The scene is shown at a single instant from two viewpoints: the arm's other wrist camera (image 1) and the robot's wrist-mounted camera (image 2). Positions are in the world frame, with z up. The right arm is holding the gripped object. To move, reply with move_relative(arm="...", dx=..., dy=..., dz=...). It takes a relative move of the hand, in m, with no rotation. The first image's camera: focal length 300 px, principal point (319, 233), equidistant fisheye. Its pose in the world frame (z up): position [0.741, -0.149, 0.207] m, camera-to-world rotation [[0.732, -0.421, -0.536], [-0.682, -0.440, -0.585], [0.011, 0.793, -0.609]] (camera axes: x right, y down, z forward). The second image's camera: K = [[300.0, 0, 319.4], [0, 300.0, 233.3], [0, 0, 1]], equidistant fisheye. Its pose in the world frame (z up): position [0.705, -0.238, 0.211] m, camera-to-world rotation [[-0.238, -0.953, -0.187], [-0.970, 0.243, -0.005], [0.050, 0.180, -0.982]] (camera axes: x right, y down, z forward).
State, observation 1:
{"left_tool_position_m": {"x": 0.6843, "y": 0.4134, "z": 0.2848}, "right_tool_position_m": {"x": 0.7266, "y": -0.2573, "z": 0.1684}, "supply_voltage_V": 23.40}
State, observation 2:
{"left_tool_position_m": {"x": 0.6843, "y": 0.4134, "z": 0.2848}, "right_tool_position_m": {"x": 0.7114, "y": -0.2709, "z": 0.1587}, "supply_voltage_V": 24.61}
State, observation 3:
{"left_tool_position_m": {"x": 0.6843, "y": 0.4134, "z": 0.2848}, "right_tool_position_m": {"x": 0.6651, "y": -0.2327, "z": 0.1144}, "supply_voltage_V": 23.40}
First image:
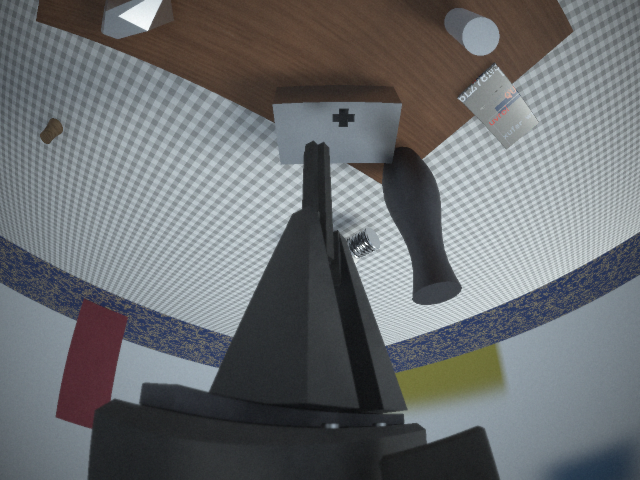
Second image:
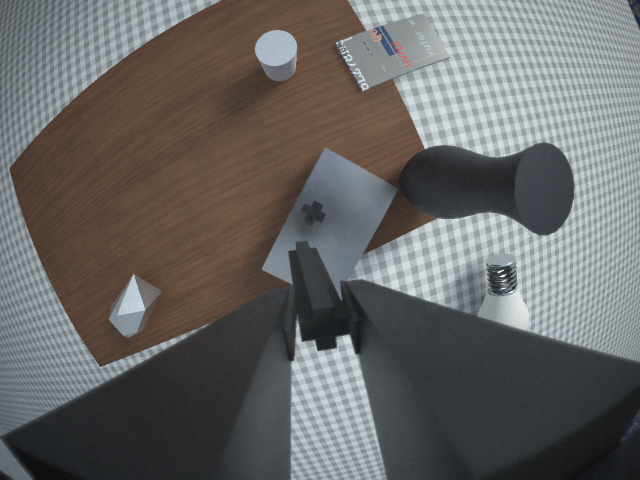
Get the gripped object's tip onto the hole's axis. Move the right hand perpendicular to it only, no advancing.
move_relative(arm="right", dx=0.0156, dy=-0.0104, dz=0.0000)
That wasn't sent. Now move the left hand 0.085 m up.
move_relative(arm="left", dx=0.0000, dy=0.0000, dz=0.0850)
